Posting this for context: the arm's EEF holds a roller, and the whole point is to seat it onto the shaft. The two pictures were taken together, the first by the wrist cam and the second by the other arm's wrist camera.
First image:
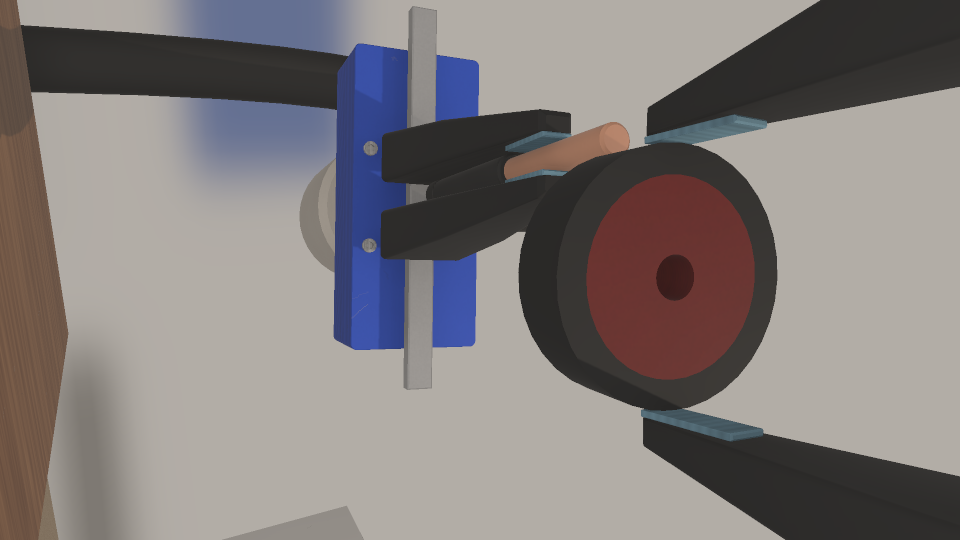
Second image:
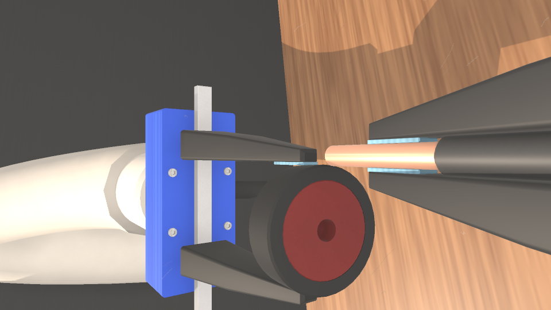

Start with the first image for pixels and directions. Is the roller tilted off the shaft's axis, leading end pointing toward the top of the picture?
yes
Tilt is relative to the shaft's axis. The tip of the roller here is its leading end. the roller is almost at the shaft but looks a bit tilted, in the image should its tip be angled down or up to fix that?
its tip should be angled down.
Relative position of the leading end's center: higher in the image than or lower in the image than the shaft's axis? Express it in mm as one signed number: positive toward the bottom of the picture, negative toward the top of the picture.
+25.9
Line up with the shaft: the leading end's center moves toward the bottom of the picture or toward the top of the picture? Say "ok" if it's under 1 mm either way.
up
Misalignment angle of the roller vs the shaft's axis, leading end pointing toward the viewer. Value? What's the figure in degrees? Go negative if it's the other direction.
-1
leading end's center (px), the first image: (624, 273)
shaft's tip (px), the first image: (616, 139)
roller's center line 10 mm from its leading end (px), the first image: (657, 276)
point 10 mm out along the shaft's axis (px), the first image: (649, 129)
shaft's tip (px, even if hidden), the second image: (331, 155)
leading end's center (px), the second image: (326, 230)
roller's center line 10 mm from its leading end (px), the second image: (310, 226)
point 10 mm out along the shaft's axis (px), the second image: (315, 155)
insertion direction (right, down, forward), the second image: [0.48, 0.00, -0.88]
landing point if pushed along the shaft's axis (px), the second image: (329, 231)
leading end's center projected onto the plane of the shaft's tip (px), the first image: (620, 273)
